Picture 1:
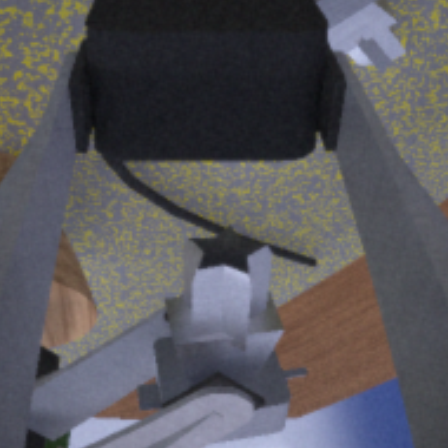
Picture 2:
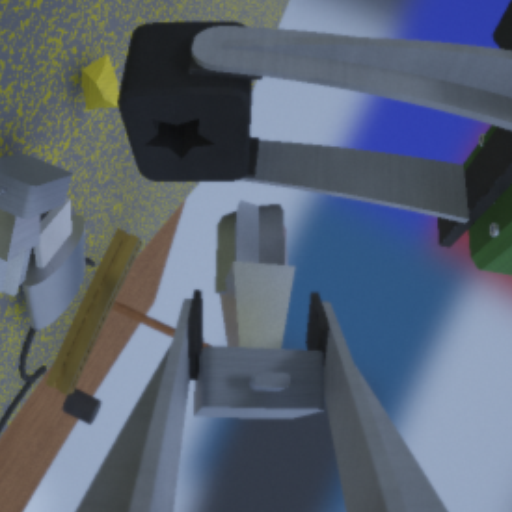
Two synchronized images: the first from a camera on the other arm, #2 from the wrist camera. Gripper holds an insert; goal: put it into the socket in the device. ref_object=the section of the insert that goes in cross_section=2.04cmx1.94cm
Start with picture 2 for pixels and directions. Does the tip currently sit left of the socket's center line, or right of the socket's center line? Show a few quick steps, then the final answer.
Tip at (254, 213), socket at (178, 137)
Gap along the axis ≈ 21.3 mm
Pushed straight in, it lands at (255, 153)
Its miss has a component of 77.4 px right
Scale that way ≈ 3.37 px/mm
Offset = 77.4 / 3.37 = 23.0 mm
So: Right
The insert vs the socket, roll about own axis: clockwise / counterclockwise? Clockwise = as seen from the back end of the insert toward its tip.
Clockwise
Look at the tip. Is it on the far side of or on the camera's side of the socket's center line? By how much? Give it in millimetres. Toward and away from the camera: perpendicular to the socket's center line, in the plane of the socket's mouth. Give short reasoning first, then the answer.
Picture 2: tip at (254, 213), socket at (178, 137)
Picture 1: tip at (226, 250), socket at (190, 117)
Let g be the gap along the axis, d the offset away from picture 2's camera, and s the offset to the right in picture 2
s ≈ 23.0 mm
In picture 2 it looks 19.6 mm out along the axis: 0.81 g + 0.59 d - 0.06 s = 19.6
In picture 1 it looks 8.0 mm across the axis (right is positive): 1.0 d + 0.07 s = 8.0
Solving: g = 21.2 mm, d = 6.4 mm
So: Far side, 6.4 mm
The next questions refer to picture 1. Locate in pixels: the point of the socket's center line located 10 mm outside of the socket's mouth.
(190, 153)
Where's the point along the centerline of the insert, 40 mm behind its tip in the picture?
(220, 364)
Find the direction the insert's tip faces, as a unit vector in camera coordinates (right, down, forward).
[0.00, -0.90, -0.44]
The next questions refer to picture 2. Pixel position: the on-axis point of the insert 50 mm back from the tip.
(253, 389)
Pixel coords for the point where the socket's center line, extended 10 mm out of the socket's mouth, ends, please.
(175, 165)
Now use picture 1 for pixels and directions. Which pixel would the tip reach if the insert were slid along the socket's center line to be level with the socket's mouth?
(230, 169)
